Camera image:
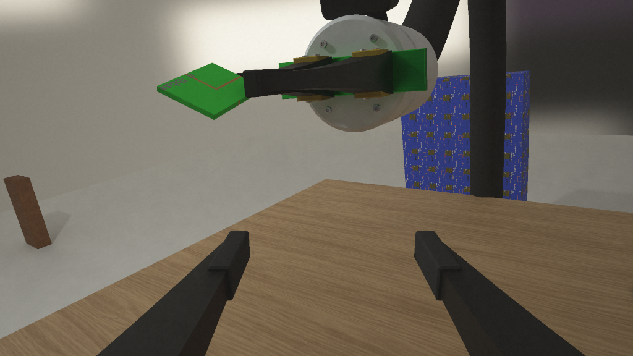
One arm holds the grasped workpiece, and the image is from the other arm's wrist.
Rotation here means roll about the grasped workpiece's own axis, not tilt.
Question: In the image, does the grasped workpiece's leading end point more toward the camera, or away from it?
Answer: Toward
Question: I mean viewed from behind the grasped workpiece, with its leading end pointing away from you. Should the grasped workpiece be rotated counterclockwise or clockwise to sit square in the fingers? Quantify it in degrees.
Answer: Clockwise, 28°
